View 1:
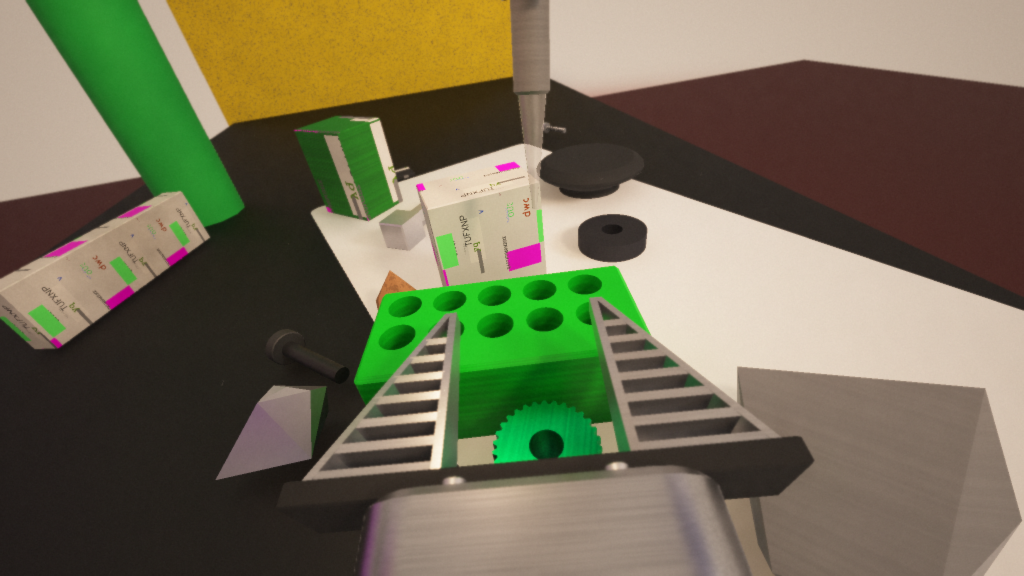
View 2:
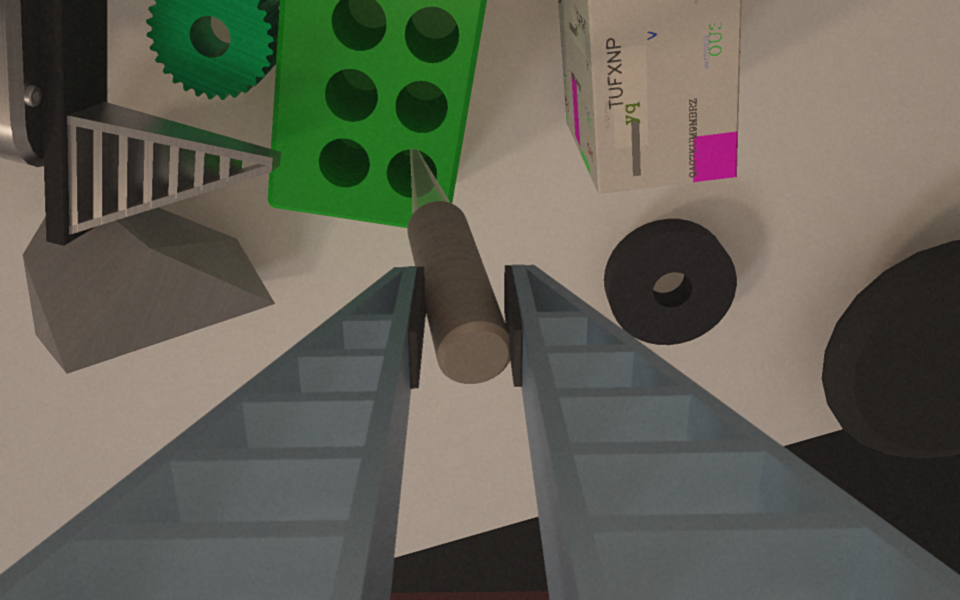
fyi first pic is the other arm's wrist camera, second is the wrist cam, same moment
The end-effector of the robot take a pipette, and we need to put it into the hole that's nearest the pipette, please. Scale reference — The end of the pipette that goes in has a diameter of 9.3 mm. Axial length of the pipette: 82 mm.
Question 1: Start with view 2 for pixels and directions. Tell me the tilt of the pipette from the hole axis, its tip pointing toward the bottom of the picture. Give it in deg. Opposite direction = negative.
-6

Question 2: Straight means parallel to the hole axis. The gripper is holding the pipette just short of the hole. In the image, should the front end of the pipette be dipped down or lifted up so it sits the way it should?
down

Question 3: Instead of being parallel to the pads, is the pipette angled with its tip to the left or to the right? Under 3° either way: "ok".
left

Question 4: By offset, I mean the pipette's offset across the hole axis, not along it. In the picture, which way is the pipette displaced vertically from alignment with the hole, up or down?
Down

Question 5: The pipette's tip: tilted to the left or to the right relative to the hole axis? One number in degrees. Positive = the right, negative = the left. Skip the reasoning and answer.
-9
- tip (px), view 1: [534, 208]
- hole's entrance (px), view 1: [539, 289]
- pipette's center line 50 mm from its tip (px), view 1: [530, 54]
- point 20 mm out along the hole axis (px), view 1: [535, 249]
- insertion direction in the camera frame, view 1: [0.11, 0.80, 0.58]
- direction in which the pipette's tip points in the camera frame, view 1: [0.05, 0.90, 0.43]
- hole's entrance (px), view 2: [421, 107]
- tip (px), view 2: [414, 151]
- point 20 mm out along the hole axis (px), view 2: [418, 126]
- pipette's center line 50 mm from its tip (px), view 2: [445, 255]
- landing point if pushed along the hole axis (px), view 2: [420, 111]
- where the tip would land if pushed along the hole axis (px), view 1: [542, 289]
